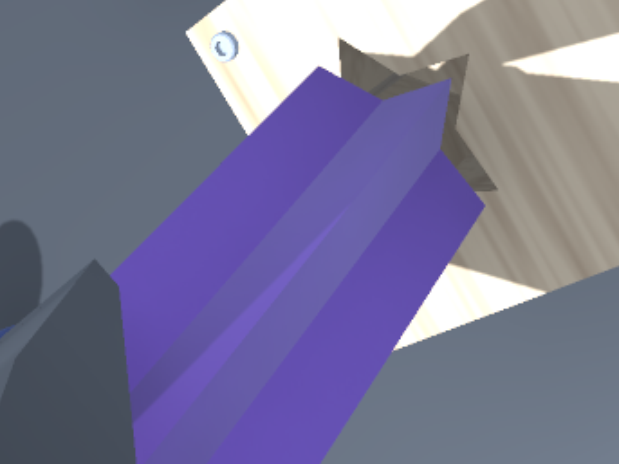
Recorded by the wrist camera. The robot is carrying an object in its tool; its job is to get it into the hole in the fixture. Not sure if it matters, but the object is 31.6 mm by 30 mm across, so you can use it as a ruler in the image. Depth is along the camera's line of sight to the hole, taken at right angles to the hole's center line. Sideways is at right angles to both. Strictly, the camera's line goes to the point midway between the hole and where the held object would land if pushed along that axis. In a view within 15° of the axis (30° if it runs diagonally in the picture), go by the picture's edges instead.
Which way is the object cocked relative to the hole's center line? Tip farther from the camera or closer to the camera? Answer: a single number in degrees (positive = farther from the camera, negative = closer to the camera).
2
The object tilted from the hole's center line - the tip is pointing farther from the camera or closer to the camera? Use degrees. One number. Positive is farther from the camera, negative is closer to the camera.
2
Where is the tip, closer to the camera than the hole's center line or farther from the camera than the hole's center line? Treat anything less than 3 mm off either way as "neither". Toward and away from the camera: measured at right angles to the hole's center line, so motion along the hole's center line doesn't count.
neither
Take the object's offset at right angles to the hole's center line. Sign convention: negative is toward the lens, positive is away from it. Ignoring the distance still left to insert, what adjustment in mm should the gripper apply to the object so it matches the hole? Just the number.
-1
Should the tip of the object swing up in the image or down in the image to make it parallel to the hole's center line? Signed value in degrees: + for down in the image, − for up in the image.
7
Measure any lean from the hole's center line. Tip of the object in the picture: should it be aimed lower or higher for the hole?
lower
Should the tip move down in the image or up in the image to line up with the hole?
Up
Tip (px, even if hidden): [384, 155]
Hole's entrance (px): [396, 137]
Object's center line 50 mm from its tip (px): [237, 338]
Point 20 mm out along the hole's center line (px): [332, 190]
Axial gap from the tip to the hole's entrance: 3 mm
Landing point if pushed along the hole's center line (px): [393, 148]
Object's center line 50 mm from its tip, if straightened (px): [199, 308]
